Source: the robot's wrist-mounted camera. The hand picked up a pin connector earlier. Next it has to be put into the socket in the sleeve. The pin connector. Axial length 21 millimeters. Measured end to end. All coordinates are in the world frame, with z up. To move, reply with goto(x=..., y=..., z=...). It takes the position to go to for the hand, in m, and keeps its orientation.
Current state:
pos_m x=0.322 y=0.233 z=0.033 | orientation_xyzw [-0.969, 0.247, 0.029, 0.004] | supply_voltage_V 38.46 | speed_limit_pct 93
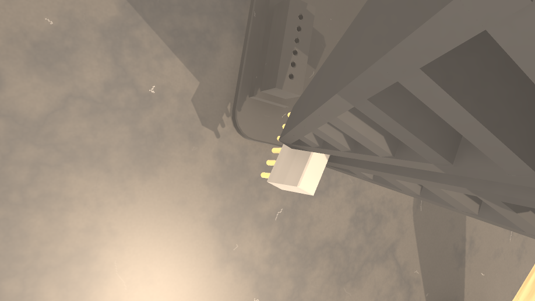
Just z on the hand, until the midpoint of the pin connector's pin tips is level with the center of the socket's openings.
goto(x=0.322, y=0.233, z=0.027)
